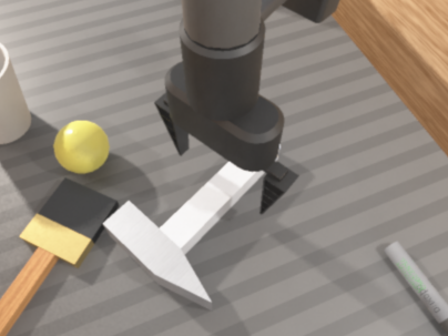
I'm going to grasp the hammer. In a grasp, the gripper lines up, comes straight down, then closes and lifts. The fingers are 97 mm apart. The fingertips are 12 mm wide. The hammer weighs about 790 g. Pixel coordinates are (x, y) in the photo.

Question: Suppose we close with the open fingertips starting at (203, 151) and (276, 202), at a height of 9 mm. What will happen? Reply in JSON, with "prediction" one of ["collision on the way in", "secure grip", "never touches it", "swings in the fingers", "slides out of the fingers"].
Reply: {"prediction": "swings in the fingers"}
